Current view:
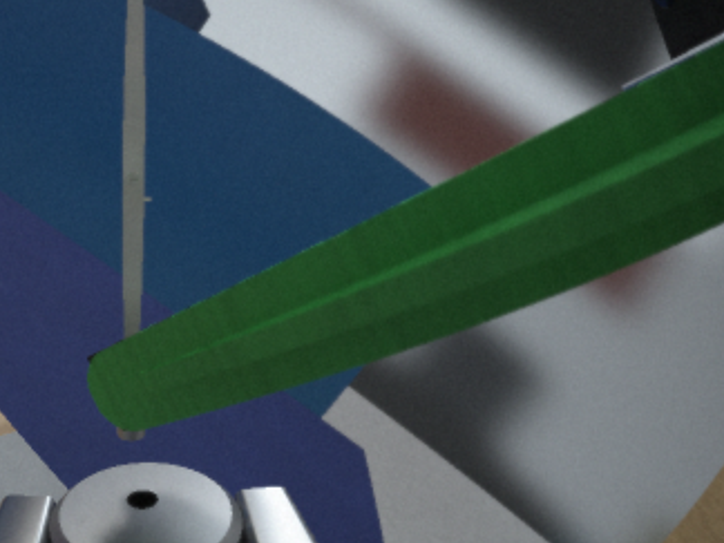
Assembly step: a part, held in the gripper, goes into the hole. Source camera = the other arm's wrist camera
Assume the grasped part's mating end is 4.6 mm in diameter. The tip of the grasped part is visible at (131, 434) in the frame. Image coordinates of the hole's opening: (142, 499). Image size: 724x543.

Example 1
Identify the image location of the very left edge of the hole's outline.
(126, 499)
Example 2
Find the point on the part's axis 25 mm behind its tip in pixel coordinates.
(132, 289)
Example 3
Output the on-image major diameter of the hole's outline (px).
32
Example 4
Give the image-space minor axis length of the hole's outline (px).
19
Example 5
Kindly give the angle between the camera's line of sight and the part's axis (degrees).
63
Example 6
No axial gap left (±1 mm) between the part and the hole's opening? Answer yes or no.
no
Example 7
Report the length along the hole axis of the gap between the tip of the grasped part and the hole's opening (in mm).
8.7
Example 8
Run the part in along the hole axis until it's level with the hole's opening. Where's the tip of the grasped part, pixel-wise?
(133, 476)
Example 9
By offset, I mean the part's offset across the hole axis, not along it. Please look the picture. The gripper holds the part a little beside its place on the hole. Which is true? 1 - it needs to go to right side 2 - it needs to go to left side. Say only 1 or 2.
1
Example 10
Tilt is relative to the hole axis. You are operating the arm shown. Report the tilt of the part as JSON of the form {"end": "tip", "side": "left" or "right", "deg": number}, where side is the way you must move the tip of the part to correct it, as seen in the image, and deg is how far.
{"end": "tip", "side": "right", "deg": 3}
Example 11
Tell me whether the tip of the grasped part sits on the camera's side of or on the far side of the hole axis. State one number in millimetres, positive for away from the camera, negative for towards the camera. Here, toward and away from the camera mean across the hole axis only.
6.8
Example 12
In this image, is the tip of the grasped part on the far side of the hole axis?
yes
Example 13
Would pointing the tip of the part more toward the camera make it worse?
Yes
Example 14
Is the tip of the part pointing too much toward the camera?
Yes
